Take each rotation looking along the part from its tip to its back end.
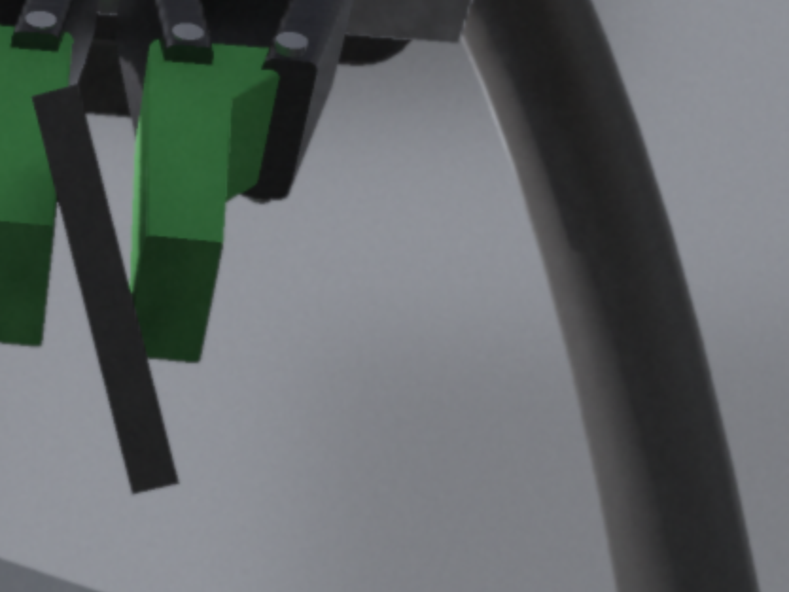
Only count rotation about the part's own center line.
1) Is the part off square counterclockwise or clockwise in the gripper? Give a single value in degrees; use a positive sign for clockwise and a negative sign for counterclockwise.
-20
